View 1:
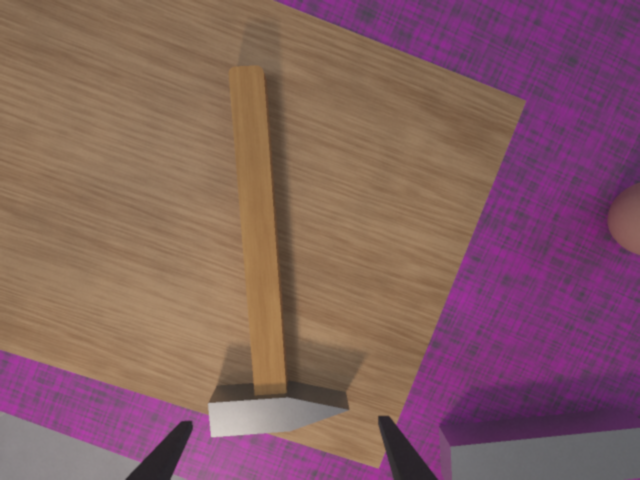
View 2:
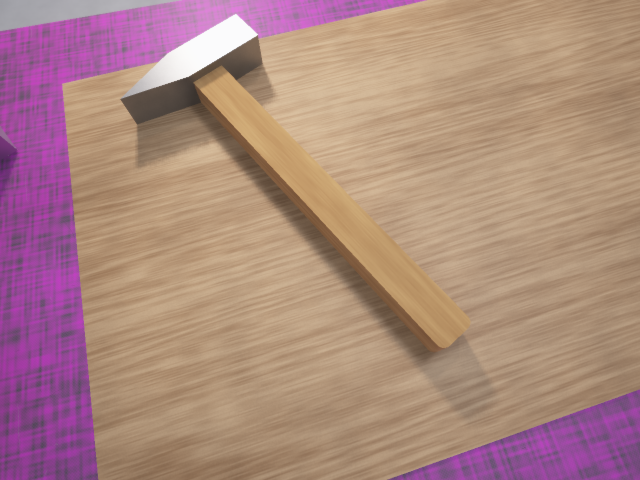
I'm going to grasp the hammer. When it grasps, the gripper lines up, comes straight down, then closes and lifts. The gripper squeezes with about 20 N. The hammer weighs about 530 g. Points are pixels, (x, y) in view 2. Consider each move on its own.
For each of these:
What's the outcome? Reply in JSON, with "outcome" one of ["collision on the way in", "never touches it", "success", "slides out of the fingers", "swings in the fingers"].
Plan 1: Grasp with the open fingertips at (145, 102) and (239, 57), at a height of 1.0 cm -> {"outcome": "collision on the way in"}
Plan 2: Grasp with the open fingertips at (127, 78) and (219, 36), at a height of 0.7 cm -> {"outcome": "never touches it"}
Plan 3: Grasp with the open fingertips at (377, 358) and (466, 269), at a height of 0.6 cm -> {"outcome": "swings in the fingers"}
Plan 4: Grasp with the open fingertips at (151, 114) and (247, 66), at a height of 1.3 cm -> {"outcome": "success"}
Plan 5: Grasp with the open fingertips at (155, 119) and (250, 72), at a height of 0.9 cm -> {"outcome": "success"}
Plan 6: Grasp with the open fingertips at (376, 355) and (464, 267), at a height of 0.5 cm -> {"outcome": "swings in the fingers"}
